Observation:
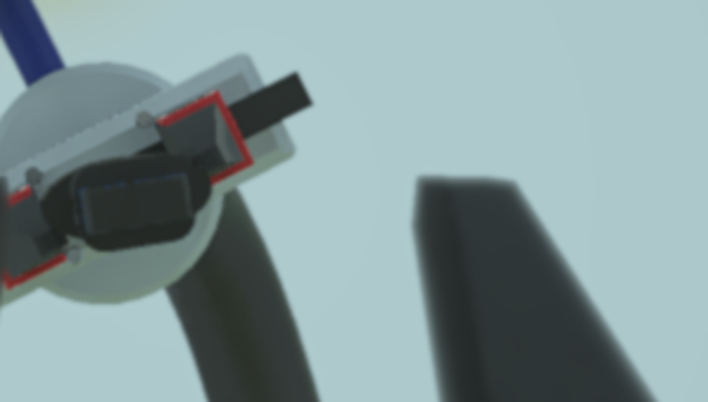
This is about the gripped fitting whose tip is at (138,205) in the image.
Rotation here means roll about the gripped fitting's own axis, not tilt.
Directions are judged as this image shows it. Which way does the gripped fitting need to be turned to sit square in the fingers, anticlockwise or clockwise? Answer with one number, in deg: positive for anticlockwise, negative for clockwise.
+18.2
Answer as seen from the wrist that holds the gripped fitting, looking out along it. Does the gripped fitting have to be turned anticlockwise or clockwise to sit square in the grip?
Clockwise
